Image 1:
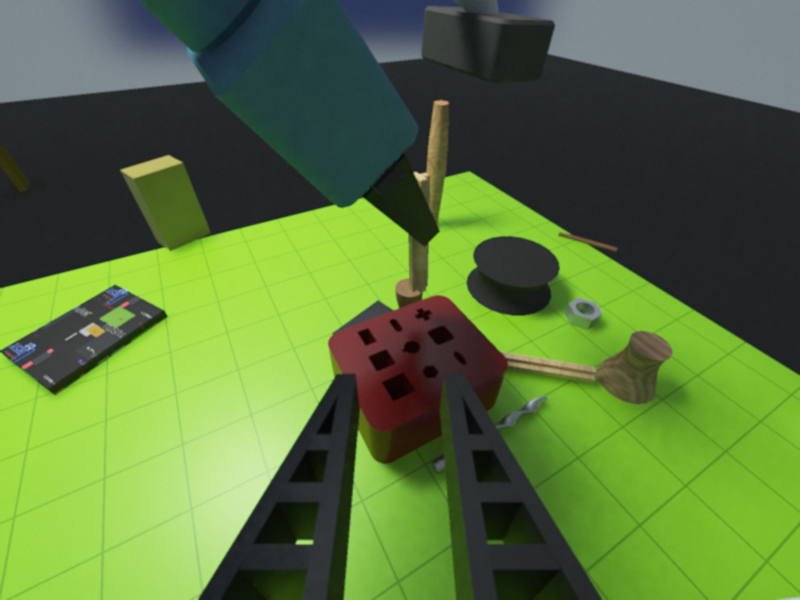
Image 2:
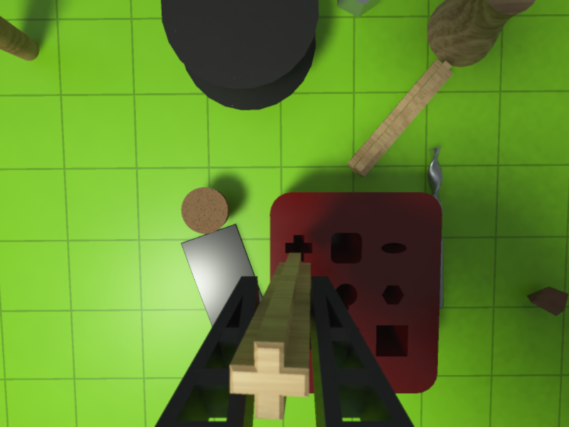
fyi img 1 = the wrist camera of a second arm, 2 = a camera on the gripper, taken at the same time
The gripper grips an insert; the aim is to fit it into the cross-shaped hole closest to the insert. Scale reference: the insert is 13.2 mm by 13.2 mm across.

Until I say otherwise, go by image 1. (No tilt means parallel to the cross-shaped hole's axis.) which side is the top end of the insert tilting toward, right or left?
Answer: left
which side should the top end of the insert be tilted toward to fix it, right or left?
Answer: right
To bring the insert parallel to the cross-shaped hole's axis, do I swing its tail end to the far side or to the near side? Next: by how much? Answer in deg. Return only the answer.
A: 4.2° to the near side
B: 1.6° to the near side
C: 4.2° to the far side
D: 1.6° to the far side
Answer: A
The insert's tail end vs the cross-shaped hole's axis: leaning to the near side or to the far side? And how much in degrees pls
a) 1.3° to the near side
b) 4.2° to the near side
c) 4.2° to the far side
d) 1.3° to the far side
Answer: c
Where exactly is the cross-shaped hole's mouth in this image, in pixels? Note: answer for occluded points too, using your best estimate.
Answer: [423, 314]
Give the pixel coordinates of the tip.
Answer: [418, 288]
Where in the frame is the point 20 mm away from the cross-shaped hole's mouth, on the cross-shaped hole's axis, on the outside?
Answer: [424, 295]
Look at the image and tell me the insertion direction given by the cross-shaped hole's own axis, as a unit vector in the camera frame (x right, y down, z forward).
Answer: [-0.01, 0.73, 0.68]
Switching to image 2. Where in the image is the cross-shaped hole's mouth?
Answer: [298, 248]
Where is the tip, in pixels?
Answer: [295, 267]
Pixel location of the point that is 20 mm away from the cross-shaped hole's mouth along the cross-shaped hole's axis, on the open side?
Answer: [300, 255]
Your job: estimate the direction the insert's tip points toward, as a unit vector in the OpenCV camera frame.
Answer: [0.09, -0.05, 0.99]
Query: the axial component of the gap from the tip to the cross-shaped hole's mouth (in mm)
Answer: 27
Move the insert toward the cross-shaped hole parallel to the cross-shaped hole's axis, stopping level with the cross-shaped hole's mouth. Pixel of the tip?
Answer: [293, 255]
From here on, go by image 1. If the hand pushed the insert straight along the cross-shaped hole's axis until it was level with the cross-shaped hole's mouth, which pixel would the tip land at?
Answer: [417, 313]
